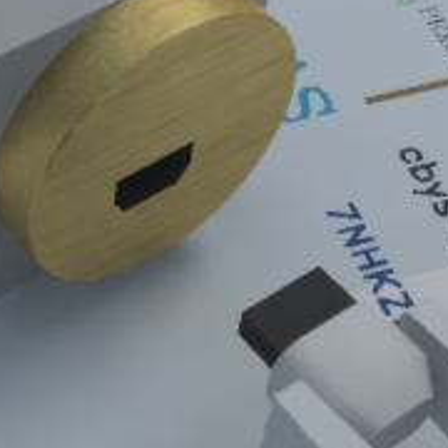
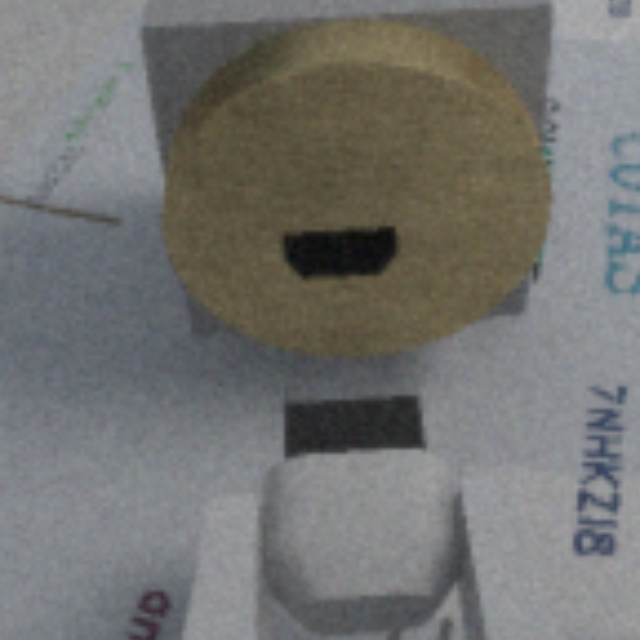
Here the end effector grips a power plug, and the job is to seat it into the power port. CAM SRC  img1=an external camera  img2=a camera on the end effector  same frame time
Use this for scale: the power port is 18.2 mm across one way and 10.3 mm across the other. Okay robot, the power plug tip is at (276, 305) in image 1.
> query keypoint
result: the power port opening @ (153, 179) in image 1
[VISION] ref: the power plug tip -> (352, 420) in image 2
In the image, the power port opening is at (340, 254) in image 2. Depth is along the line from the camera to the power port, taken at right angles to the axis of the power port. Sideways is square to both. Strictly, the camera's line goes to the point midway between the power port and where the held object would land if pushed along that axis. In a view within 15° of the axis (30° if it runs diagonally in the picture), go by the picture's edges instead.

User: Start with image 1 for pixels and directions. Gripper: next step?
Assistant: It's lined up and straight, so slide it straight in.
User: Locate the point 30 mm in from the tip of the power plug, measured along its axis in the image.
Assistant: (398, 430)
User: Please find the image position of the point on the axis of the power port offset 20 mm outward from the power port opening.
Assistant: (223, 251)
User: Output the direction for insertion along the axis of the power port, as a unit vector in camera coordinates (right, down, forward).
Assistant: [-0.60, -0.59, 0.55]
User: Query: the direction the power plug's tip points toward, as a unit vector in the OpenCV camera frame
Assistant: [-0.60, -0.59, 0.55]
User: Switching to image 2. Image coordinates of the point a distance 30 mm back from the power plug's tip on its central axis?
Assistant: (367, 614)
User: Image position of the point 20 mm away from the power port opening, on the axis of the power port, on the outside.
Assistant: (346, 345)
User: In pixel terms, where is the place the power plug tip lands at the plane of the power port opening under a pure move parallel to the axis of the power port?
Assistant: (340, 253)
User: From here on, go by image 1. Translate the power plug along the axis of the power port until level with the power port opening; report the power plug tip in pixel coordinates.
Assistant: (153, 178)
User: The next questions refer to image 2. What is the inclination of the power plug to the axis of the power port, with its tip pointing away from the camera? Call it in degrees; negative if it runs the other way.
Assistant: 0
